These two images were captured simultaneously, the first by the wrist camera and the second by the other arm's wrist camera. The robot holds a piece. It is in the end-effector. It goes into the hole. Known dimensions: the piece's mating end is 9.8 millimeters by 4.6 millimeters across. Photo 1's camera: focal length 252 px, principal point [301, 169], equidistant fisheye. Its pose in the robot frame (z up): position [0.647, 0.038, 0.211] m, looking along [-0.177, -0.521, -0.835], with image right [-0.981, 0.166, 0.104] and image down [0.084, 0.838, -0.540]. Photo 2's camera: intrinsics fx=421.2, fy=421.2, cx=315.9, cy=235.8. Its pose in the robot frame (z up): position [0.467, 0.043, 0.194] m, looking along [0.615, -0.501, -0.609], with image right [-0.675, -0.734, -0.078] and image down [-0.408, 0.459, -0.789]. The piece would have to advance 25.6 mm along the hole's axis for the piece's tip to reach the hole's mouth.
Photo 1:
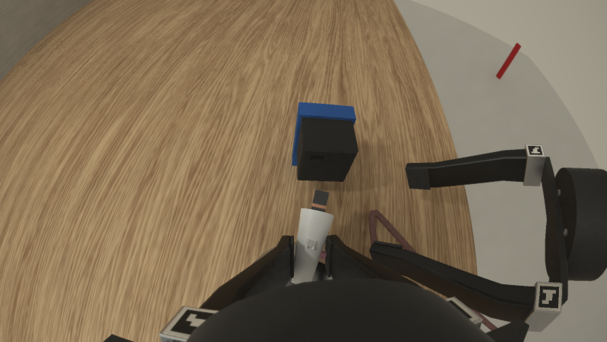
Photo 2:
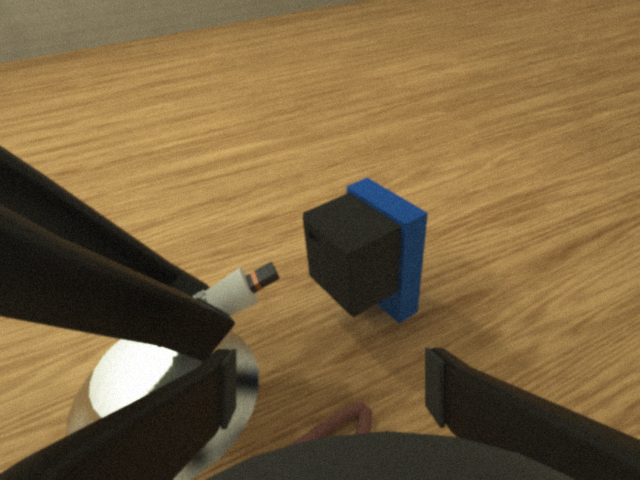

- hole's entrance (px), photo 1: [317, 158]
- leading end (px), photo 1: [322, 191]
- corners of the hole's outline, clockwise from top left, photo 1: [310, 155], [325, 156], [324, 160], [309, 160]
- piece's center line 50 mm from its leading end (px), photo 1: [306, 261]
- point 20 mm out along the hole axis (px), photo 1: [319, 181]
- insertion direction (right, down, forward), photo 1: [-0.02, -0.84, 0.54]
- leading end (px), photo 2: [275, 269]
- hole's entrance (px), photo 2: [314, 239]
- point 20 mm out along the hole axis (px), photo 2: [281, 255]
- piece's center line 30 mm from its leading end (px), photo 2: [222, 300]
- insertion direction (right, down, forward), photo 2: [0.82, -0.39, 0.41]
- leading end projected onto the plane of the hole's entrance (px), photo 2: [318, 248]
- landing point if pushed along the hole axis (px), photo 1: [320, 161]
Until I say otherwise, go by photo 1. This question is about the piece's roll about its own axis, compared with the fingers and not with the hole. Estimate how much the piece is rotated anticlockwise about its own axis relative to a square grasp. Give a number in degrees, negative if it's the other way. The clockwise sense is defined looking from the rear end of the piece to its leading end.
2
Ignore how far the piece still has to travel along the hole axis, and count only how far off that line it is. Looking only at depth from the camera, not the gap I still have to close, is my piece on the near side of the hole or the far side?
It's on the far side.
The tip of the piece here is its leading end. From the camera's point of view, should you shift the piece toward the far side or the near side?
The near side
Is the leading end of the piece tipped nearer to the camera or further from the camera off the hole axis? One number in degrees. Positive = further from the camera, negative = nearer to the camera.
-15
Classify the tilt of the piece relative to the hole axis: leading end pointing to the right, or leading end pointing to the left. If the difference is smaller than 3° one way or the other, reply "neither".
right
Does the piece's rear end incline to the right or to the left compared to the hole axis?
left
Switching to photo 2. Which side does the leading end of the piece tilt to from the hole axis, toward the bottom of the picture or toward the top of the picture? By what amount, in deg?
up, 4°
